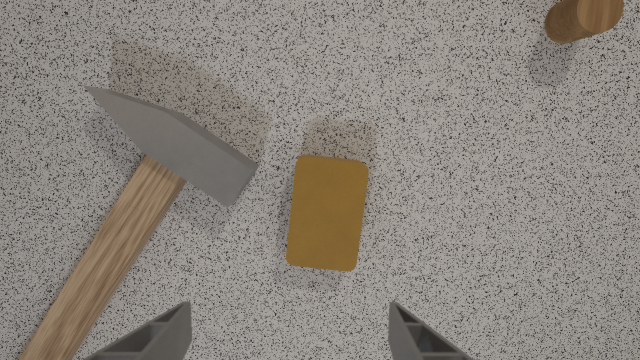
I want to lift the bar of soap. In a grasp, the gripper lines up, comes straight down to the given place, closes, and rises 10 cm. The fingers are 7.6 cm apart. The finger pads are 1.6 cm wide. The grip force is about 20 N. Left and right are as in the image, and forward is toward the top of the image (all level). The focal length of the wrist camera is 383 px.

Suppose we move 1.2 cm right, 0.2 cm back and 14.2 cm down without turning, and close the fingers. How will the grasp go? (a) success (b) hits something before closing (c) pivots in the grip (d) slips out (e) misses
a

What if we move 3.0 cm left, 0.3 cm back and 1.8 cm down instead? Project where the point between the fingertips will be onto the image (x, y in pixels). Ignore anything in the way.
(224, 306)

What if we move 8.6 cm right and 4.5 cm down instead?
(467, 273)

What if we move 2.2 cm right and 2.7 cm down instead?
(342, 290)
